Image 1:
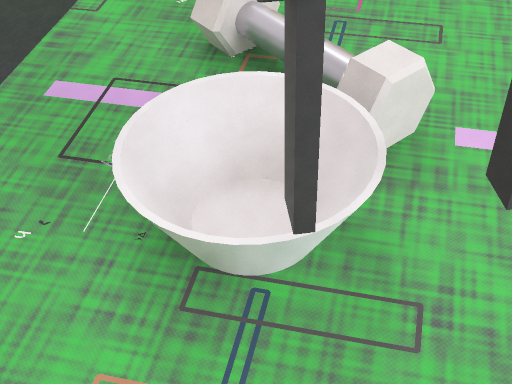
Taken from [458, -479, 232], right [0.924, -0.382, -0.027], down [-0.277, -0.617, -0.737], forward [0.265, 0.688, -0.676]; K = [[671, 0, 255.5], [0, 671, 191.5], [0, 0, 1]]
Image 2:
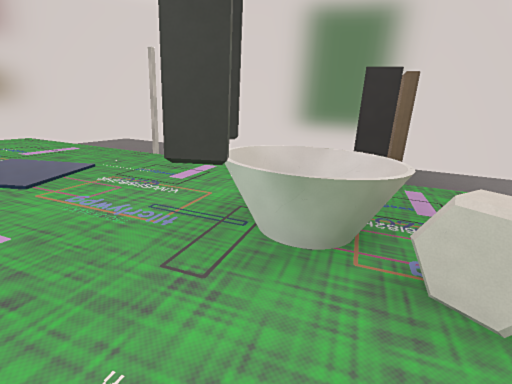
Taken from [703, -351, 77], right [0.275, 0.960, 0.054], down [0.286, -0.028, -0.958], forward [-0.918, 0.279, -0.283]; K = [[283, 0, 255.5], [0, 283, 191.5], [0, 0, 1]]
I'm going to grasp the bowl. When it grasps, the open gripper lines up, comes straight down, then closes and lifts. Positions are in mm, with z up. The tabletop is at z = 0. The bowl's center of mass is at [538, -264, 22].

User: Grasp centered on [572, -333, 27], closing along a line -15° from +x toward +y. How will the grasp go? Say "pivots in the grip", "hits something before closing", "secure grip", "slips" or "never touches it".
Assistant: hits something before closing
